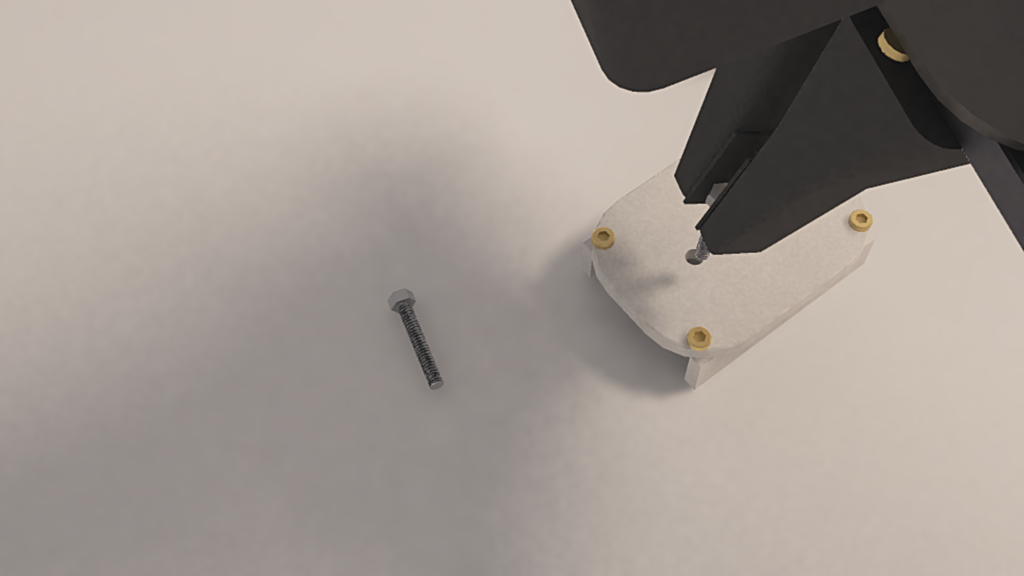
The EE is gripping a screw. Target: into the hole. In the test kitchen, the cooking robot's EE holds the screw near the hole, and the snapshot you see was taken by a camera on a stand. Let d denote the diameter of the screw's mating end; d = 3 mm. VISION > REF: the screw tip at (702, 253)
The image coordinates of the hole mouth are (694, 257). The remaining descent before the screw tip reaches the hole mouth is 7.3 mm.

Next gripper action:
Swing the screw's upper end 3° left, pivoting on its lower end. Move the screw 1.3 mm left and 3.5 mm away from the camera. Then slide it straight in.
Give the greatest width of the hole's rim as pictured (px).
19 px
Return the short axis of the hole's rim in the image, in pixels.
16 px
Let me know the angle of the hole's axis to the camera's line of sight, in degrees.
32°
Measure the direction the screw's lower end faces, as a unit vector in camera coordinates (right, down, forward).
[-0.04, 0.46, 0.89]
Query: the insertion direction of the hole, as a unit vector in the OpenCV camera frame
[0.00, 0.49, 0.87]
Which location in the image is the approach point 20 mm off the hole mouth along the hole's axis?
(708, 200)
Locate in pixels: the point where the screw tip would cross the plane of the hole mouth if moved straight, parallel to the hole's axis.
(697, 273)
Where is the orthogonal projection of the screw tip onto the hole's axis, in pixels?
(699, 237)
